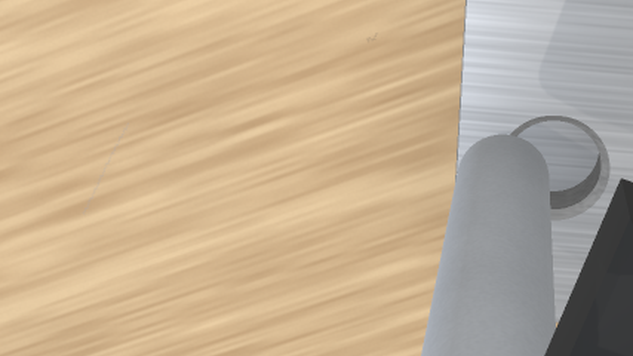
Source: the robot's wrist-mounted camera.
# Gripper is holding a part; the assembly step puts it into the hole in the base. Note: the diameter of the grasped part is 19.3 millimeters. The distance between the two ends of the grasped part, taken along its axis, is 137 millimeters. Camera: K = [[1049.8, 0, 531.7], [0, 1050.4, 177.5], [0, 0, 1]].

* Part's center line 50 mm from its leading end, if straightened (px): (490, 290)
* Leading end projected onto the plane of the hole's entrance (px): (504, 167)
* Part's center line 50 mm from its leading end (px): (495, 281)
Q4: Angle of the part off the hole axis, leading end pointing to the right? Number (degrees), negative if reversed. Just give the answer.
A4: -1
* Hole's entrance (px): (553, 168)
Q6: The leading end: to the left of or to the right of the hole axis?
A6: Left
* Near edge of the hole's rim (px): (556, 123)
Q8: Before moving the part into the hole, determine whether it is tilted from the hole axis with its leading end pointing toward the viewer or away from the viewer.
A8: Away
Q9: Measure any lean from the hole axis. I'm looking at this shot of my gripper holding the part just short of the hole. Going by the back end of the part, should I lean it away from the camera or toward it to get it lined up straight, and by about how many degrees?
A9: Away from the camera, 2°
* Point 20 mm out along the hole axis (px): (553, 205)
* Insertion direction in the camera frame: [0.02, -0.37, 0.93]
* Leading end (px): (503, 178)
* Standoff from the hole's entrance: 6 mm
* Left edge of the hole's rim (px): (505, 166)
